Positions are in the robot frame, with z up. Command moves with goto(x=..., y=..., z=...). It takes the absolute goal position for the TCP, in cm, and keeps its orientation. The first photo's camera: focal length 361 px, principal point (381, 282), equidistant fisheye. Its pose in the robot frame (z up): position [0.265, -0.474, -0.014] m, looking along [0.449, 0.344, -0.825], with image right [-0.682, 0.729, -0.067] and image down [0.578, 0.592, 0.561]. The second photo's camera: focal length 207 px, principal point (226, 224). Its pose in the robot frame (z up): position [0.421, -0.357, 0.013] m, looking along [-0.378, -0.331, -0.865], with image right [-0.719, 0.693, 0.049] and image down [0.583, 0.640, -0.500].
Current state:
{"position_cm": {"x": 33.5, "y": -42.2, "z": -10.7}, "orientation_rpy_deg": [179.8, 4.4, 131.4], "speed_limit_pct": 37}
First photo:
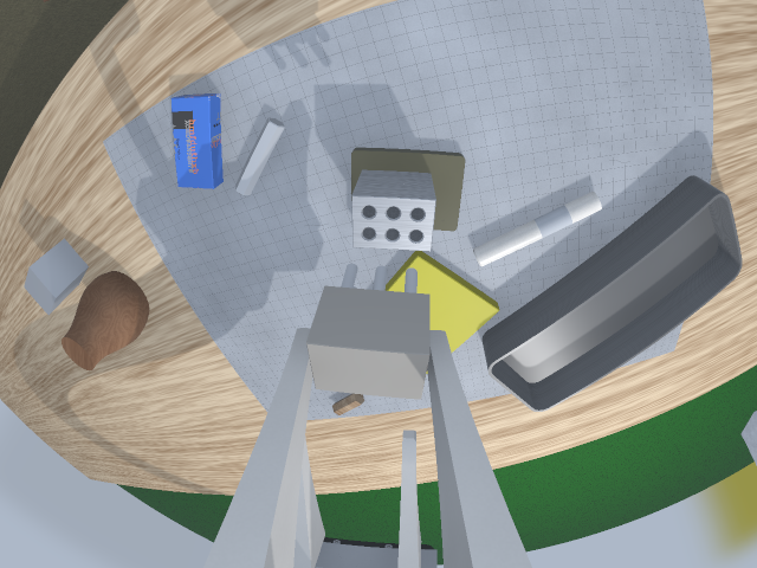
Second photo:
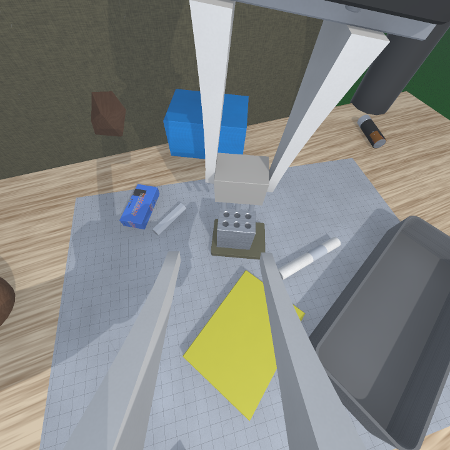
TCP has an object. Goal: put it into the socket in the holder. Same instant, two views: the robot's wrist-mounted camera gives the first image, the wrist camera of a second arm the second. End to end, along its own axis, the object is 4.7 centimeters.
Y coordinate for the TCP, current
-42.2
